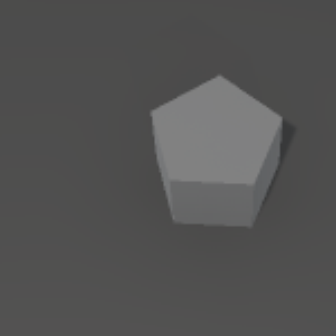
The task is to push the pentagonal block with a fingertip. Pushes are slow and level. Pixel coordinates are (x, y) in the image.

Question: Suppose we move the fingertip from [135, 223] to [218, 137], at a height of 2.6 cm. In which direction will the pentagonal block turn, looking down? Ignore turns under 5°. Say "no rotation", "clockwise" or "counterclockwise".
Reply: no rotation
